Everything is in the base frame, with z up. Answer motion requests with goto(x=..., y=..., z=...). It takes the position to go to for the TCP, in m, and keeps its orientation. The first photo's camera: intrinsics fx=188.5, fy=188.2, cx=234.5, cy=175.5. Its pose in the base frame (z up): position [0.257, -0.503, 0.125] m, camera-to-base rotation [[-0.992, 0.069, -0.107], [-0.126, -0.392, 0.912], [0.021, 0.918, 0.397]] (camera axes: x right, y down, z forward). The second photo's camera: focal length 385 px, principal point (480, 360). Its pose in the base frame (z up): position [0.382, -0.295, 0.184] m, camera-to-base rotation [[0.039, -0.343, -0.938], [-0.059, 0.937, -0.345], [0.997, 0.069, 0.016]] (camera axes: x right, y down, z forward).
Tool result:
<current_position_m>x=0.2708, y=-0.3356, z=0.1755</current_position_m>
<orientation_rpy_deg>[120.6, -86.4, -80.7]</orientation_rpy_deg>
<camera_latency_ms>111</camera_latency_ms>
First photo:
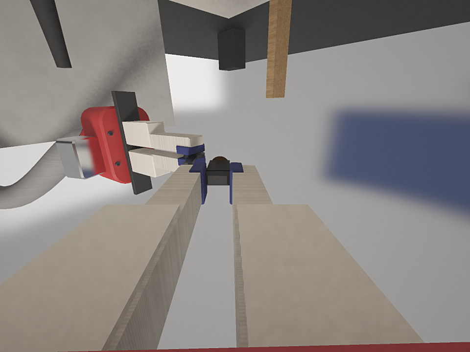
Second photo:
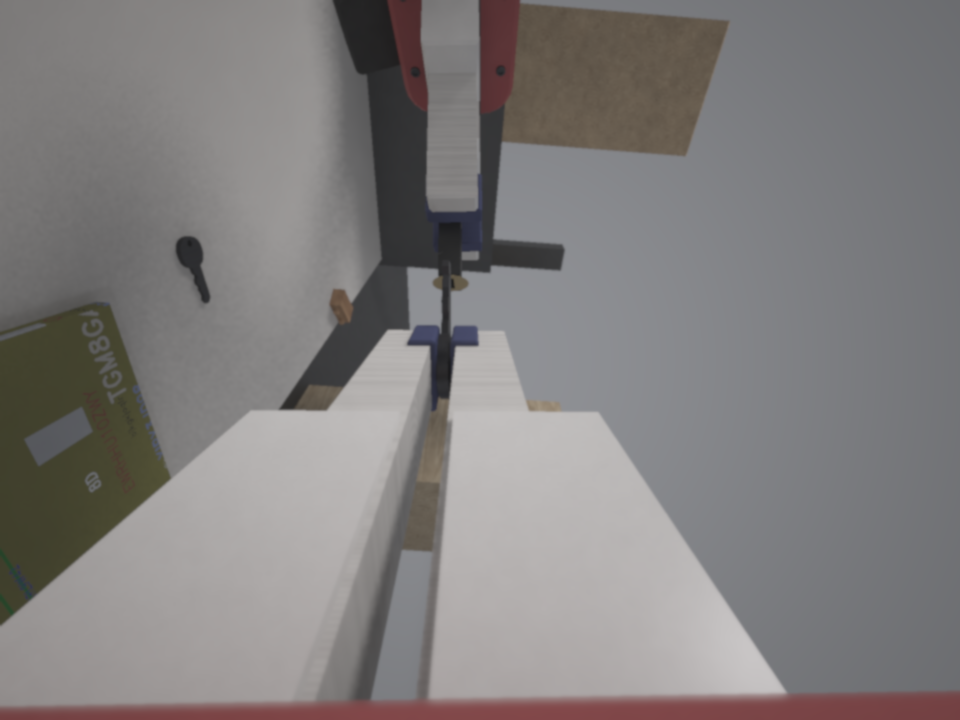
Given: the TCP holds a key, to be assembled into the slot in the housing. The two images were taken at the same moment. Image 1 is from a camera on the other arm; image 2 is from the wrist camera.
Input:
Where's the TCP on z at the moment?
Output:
0.1755

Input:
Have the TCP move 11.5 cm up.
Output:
goto(x=0.2708, y=-0.3356, z=0.2905)
